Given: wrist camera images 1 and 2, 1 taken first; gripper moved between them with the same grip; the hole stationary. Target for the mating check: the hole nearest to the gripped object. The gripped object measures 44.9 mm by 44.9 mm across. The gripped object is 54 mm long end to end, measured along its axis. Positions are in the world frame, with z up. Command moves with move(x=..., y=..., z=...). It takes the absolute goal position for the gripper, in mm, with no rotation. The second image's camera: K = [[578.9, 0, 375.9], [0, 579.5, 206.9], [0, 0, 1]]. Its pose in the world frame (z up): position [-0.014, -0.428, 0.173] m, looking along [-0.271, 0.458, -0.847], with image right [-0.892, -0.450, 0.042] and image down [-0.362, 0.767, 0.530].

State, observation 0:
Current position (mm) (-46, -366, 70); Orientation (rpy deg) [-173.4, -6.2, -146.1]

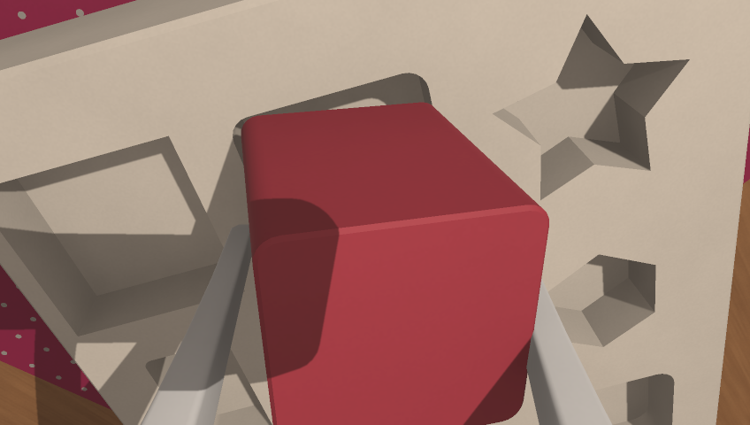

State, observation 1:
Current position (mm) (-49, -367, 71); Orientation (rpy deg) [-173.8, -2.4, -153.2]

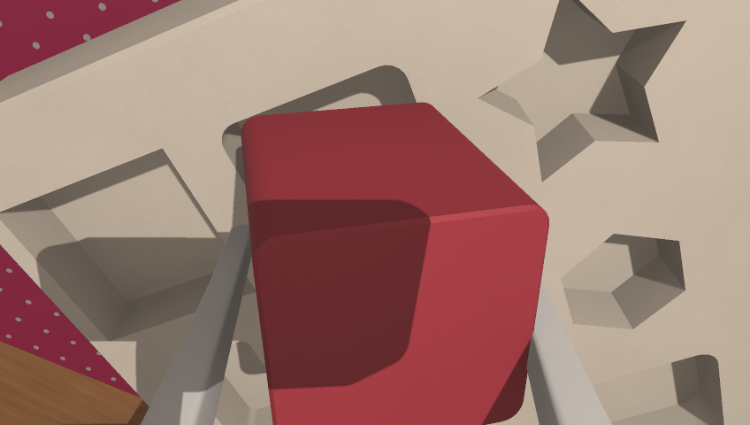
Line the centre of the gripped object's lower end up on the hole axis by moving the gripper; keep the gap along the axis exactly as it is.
move(x=-48, y=-368, z=71)
